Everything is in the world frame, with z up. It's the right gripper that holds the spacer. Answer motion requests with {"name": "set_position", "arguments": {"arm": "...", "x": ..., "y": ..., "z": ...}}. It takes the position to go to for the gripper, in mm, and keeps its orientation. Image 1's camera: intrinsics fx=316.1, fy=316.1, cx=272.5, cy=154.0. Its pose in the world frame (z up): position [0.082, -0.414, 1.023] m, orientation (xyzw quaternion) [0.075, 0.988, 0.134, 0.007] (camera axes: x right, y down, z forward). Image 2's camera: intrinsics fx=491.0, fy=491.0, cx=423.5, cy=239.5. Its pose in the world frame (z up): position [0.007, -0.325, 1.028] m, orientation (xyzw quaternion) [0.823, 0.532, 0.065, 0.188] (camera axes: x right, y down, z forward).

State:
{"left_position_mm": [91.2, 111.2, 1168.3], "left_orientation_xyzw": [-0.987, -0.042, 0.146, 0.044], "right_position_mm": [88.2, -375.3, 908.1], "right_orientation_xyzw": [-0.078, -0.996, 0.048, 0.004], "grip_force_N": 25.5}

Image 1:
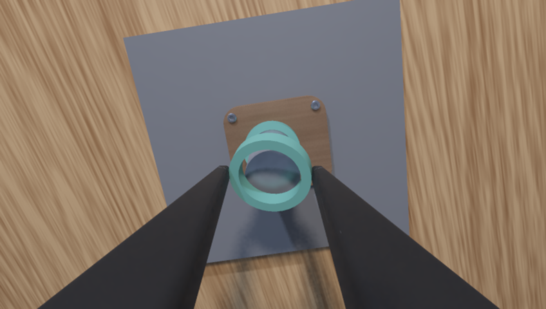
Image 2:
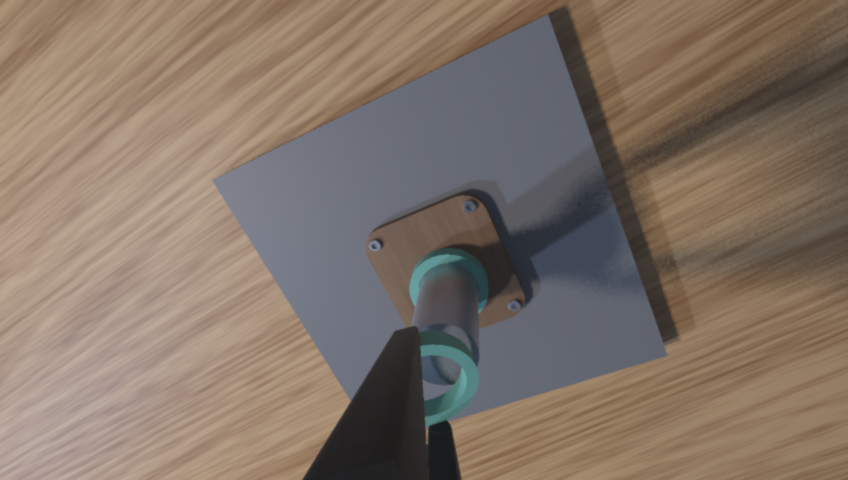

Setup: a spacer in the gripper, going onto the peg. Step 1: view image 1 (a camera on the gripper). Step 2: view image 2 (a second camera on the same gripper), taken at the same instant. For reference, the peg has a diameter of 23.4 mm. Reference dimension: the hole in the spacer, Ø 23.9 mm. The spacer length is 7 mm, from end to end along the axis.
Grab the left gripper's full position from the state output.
[91.2, 111.2, 1168.3]
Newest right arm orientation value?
[-0.078, -0.996, 0.048, 0.004]
